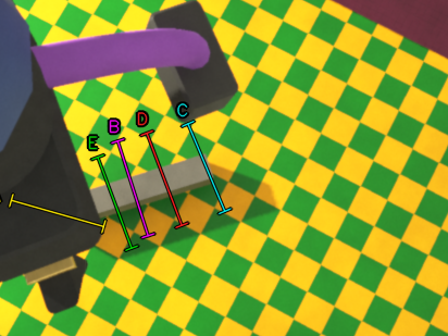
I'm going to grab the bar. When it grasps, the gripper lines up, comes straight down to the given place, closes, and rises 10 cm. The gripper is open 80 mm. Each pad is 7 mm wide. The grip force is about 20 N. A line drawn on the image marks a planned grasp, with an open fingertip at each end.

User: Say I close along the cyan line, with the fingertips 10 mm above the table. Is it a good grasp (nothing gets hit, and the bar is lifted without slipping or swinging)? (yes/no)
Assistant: yes
